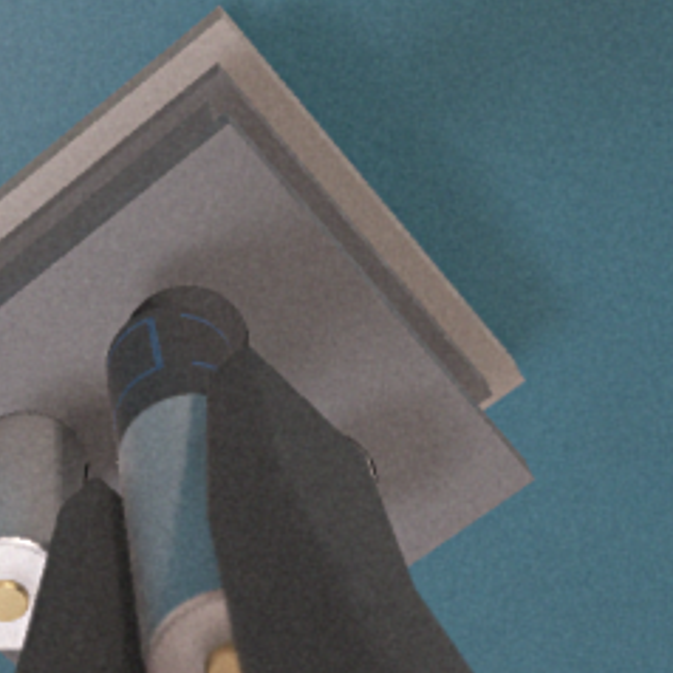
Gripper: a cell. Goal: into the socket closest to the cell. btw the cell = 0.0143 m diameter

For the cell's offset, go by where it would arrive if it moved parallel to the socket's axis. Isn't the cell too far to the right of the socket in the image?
No
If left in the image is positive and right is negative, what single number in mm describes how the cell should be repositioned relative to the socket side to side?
-2 mm
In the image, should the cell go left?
No
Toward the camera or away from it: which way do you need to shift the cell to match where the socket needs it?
Away
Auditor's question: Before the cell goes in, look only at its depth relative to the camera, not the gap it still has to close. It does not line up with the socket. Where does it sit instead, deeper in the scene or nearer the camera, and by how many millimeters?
Nearer the camera, 3 mm
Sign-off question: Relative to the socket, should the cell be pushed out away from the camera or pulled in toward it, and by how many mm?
Out away from the camera, 3 mm
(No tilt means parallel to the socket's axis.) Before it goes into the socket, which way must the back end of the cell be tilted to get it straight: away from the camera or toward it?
The back end must be tilted 2.8° toward the camera.
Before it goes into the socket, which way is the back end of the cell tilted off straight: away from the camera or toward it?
The back end is tilted 2.8° away from the camera.
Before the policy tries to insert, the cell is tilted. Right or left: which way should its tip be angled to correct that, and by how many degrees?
Right, 5.2 degrees
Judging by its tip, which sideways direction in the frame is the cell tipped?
Left
